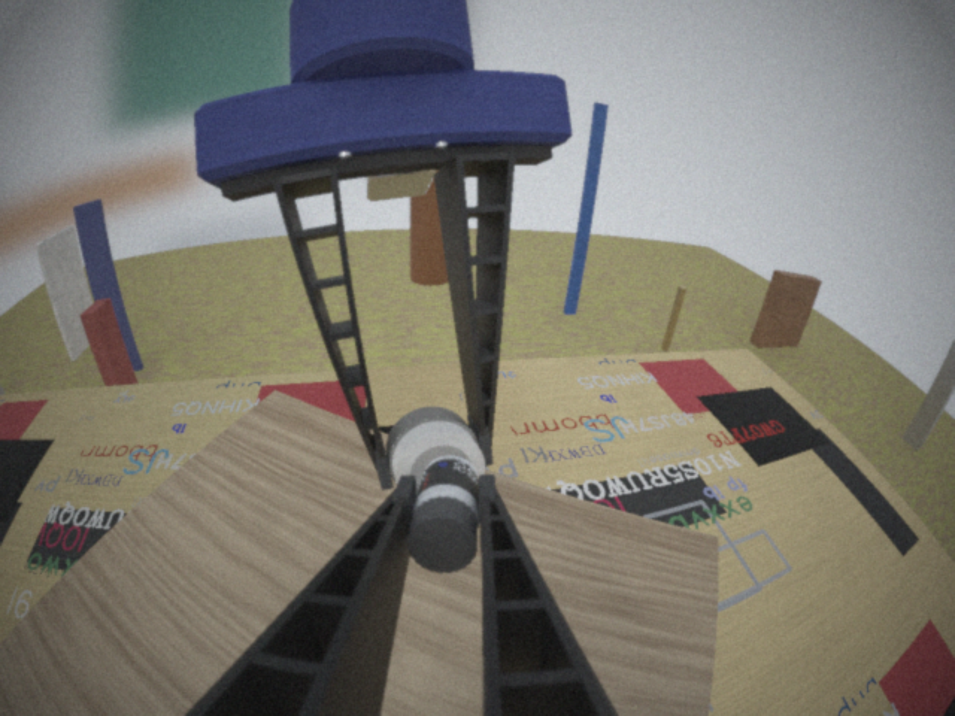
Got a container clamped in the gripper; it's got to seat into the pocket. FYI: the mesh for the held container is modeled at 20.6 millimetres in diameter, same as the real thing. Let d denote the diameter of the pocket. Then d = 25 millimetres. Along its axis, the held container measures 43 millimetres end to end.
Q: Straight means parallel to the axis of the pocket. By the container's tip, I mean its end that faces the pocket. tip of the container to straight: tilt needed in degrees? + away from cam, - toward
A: -11°
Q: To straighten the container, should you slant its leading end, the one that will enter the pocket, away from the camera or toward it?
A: toward
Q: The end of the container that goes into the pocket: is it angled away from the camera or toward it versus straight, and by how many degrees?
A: Away from the camera, 11°
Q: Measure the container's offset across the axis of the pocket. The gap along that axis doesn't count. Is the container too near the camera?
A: Yes
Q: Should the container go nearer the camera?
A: No
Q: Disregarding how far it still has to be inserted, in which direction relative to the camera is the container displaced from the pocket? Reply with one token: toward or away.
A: toward
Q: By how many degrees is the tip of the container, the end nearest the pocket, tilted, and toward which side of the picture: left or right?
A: 14° to the right
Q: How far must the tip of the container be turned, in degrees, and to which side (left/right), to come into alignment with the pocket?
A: 14 degrees, left
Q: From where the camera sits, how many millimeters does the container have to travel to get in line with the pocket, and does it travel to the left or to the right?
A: 2.5 mm, to the left
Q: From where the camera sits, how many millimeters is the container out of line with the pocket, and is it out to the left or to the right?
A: 2.5 mm, to the right
